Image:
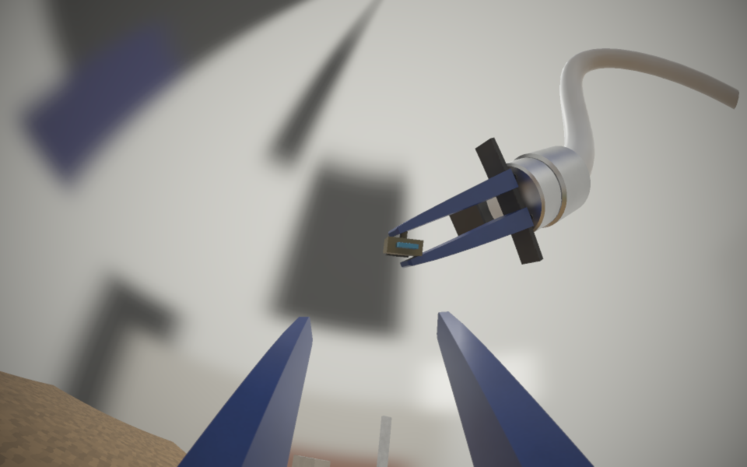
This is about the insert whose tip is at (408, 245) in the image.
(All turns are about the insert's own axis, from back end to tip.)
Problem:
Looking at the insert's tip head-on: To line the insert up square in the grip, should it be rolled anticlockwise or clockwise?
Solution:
anticlockwise
